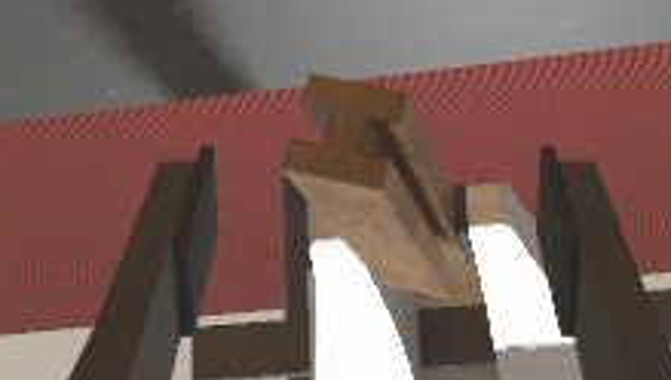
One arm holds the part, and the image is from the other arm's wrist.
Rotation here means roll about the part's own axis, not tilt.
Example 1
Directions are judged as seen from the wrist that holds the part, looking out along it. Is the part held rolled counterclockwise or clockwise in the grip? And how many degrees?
Counterclockwise, 18 degrees
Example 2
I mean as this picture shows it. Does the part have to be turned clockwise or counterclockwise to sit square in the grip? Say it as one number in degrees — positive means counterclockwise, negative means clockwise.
18
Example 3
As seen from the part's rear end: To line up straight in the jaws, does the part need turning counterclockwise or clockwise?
Clockwise
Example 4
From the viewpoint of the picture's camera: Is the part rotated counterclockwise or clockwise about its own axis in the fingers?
Clockwise
